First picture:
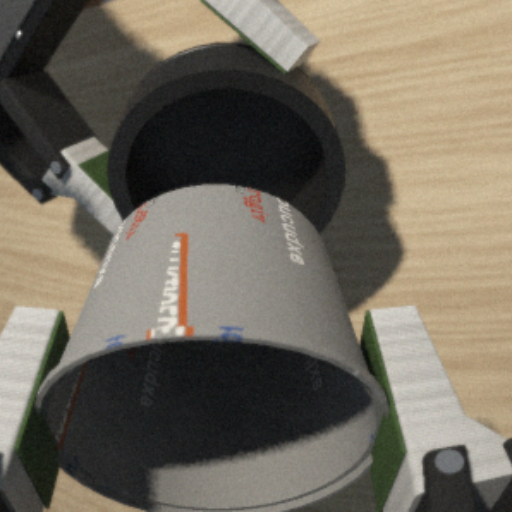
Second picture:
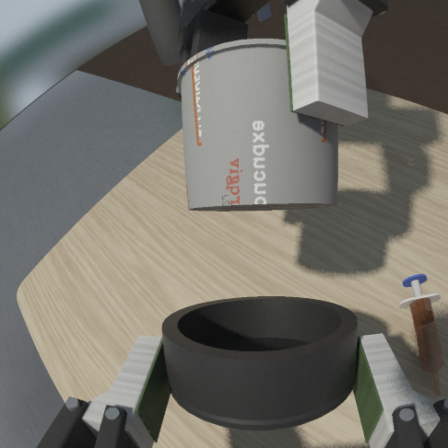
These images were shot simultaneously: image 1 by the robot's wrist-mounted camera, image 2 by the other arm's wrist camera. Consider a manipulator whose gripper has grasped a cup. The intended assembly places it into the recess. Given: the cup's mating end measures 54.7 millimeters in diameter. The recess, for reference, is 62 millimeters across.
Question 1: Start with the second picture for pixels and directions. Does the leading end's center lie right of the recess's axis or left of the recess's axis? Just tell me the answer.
Right
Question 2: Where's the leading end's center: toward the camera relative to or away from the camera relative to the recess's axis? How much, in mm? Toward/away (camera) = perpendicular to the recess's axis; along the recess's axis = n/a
Toward, 0.6 mm
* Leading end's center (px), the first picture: [217, 277]
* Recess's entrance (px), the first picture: [226, 181]
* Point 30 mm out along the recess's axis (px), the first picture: [225, 241]
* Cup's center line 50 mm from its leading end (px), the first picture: [211, 449]
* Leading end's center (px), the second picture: [262, 208]
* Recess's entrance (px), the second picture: [259, 319]
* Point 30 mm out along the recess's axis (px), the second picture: [256, 241]
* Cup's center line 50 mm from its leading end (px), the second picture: [259, 82]
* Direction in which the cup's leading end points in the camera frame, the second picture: [0.03, 1.00, -0.07]
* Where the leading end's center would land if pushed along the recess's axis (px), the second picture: [266, 319]
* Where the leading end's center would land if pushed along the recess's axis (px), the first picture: [219, 187]
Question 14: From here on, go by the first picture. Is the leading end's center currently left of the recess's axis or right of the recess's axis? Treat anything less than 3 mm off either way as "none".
none
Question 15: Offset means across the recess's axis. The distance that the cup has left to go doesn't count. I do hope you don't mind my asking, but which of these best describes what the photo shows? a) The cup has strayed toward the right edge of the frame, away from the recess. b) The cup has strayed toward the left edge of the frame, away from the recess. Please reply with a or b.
b
